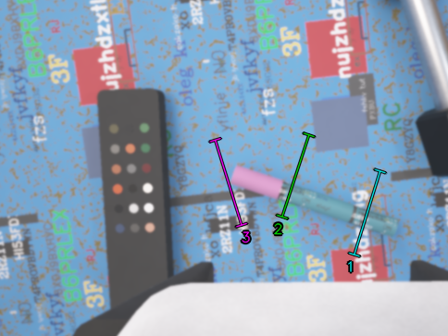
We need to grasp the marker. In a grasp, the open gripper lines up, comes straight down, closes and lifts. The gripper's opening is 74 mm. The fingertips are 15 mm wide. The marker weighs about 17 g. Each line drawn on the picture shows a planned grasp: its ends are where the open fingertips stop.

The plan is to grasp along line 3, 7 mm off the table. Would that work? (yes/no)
no
